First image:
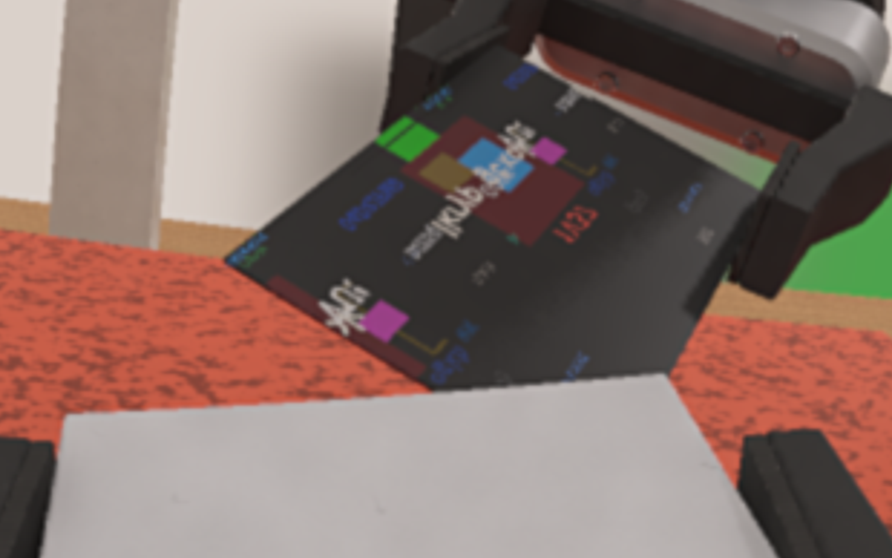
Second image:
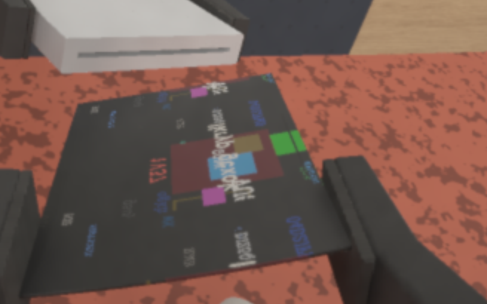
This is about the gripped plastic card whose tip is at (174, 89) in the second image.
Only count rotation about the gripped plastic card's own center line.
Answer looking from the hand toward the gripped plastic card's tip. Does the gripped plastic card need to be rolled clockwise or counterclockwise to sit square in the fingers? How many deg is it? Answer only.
clockwise, 8°

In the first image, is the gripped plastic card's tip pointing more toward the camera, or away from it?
toward

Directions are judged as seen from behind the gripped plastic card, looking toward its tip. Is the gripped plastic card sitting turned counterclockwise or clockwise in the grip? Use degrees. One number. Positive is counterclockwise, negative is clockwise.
8
